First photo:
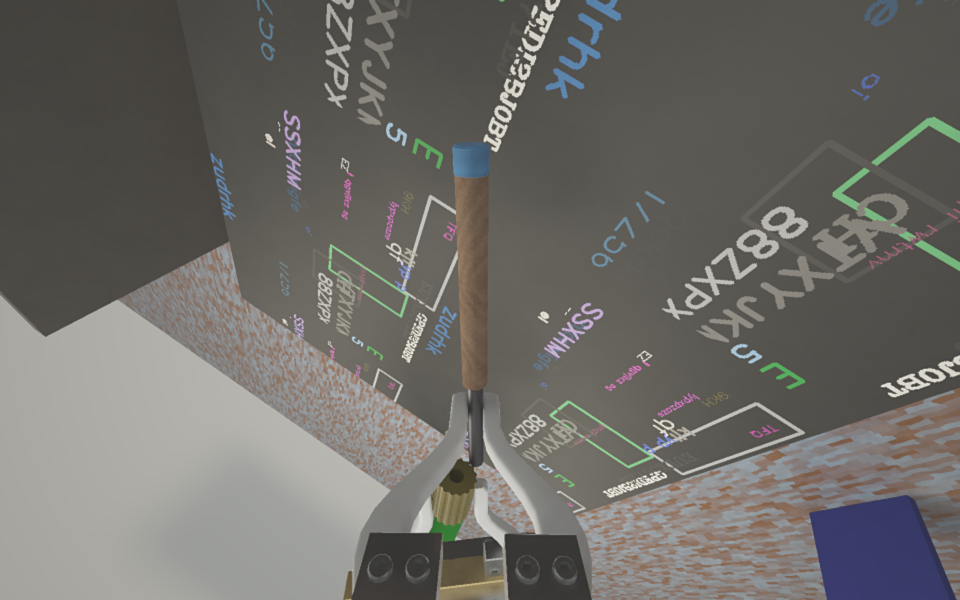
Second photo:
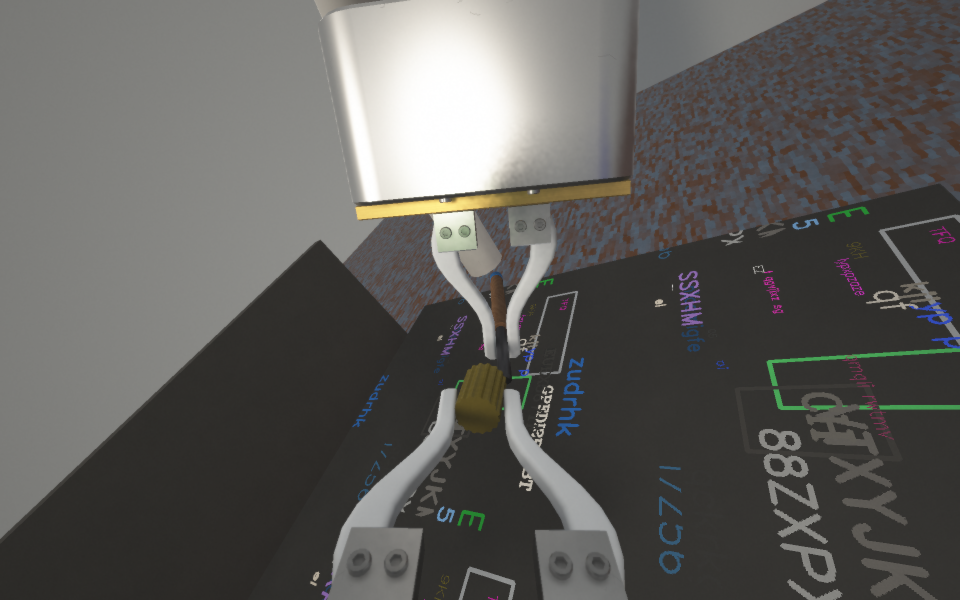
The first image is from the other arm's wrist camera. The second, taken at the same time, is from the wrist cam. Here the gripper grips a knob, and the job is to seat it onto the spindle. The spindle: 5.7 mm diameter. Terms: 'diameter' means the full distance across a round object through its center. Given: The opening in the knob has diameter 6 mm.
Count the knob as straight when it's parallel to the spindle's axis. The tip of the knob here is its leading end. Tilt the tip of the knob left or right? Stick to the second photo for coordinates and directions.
Left

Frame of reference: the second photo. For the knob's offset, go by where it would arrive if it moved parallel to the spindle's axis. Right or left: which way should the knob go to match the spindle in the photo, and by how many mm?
Right, 7.8 mm

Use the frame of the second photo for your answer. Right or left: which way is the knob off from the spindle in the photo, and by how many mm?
Left, 7.8 mm

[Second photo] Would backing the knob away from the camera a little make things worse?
No

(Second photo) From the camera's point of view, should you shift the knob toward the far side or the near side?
The far side

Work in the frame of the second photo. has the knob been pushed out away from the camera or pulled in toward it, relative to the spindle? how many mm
pulled in toward the camera, 3.1 mm
